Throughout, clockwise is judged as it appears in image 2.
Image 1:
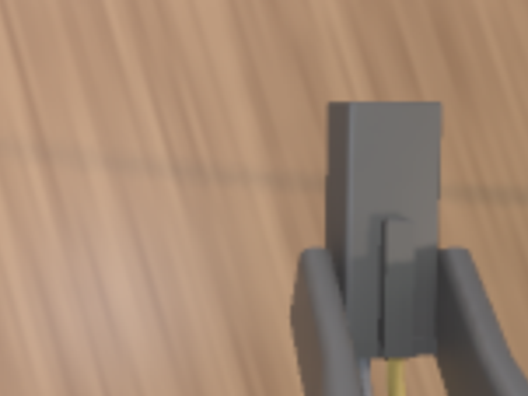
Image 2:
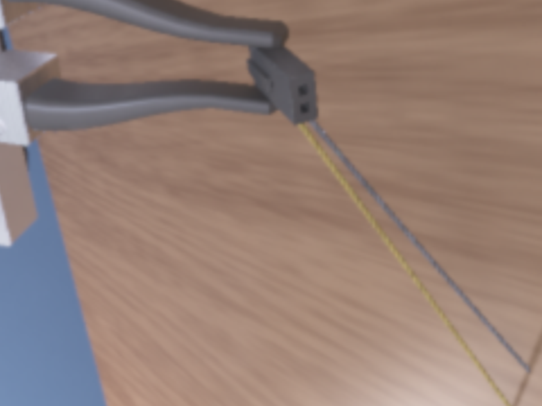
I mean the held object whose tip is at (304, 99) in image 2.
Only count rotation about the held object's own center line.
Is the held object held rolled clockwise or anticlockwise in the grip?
Anticlockwise

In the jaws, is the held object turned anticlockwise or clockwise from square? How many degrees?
11° anticlockwise

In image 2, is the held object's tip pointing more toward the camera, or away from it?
Toward
